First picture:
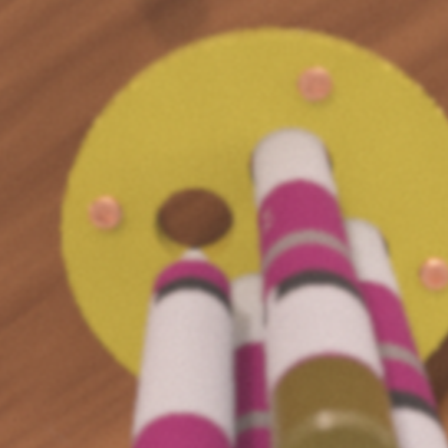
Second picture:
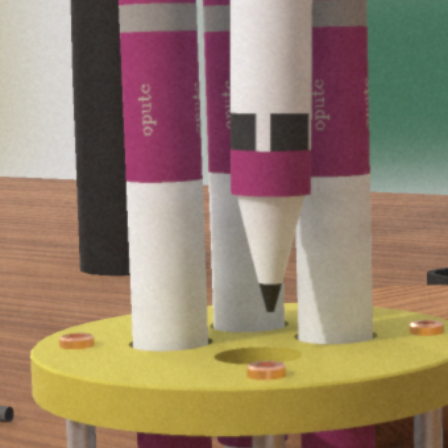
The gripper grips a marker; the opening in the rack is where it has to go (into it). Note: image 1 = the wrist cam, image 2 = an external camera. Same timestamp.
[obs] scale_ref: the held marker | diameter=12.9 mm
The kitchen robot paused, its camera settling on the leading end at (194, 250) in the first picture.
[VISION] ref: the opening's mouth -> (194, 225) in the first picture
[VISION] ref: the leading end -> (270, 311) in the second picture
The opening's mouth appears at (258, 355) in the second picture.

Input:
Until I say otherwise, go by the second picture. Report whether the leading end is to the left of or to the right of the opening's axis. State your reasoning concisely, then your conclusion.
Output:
Leading end at (270, 311), opening at (258, 355)
Gap along the axis ≈ 7.1 mm
Pushed straight in, it lands at (271, 354)
Its miss has a component of 13.2 px right
Scale that way ≈ 6.12 px/mm
Offset = 13.2 / 6.12 = 2.2 mm
=> right

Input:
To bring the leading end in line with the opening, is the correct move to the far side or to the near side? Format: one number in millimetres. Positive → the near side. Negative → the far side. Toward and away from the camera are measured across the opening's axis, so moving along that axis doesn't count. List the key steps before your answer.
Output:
The second picture: leading end at (270, 311), opening at (258, 355)
The first picture: leading end at (194, 250), opening at (194, 225)
Let g be the gap along the axis, d the offset away from the second picture's camera, and s the offset to the right in the second picture
s ≈ 2.2 mm
In the second picture it looks 7.1 mm out along the axis: 0.98 g + 0.2 d = 7.1
In the first picture it looks 0.3 mm across the axis (right is positive): 0.98 d - 0.18 s = 0.3
Solving: g = 7.1 mm, d = 0.7 mm
=> 0.7

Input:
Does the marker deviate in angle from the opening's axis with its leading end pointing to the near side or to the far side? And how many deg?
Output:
0 degrees

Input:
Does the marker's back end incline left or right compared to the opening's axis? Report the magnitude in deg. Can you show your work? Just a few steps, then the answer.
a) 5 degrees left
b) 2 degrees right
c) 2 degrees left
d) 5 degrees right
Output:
Leading end at (270, 311)
30 mm back along its center line: (270, 126)
If it were straight, that would be at (265, 127)
The difference has a component of 5.7 px right
At about 6.24 px/mm, that's 5.7 / 6.24 = 0.9 mm
Its back end leans asin(0.9 / 30) = 2° that way, so its leading end points left
=> b
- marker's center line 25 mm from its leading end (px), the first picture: (190, 309)
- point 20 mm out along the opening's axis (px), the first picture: (191, 264)
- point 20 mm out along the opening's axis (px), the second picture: (254, 233)
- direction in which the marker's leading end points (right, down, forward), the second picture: [0.00, 0.99, 0.13]
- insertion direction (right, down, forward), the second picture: [0.03, 0.99, 0.14]
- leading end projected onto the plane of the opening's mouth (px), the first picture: (195, 236)
